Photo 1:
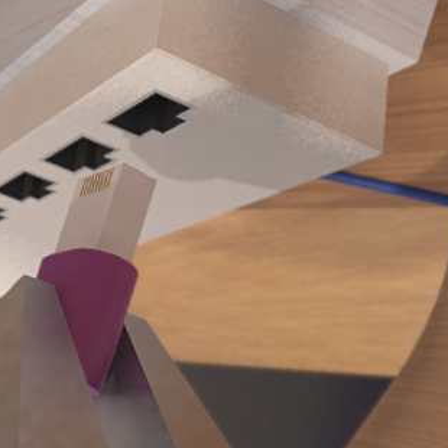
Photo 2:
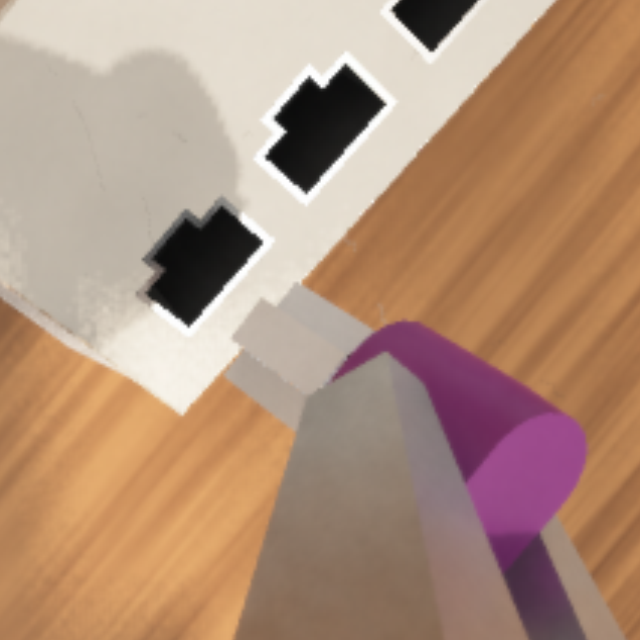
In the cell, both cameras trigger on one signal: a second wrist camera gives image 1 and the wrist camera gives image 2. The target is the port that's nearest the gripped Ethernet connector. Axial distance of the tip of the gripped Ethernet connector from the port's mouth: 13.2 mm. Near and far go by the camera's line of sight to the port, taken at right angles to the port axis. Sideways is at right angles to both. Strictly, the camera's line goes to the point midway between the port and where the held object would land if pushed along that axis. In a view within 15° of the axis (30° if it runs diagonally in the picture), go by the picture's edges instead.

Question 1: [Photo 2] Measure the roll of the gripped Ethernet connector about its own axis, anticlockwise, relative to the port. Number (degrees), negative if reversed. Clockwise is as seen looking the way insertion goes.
0
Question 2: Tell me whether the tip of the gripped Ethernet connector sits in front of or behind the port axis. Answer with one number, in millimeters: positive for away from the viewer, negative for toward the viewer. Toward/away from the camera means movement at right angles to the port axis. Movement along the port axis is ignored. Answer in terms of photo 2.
4
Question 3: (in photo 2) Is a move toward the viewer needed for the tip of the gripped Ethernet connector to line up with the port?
Yes
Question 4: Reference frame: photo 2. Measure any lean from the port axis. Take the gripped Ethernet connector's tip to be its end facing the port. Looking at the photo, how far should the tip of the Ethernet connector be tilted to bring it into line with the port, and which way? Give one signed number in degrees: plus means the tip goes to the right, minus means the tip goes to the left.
8°
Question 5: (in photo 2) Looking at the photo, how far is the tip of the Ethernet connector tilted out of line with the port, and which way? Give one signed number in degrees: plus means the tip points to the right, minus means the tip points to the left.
-8°
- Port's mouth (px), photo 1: (147, 115)
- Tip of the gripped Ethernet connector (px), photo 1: (116, 178)
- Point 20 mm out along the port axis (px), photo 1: (131, 226)
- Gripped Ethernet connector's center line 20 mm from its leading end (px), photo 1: (79, 293)
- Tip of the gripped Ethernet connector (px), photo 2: (277, 343)
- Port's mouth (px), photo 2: (204, 267)
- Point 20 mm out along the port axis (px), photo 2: (278, 349)
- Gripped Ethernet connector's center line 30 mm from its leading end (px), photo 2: (468, 477)
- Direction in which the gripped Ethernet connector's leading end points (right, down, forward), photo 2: [-0.38, -0.47, 0.80]
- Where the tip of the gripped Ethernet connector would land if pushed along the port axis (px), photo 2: (229, 291)
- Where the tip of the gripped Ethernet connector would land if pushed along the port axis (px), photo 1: (127, 105)
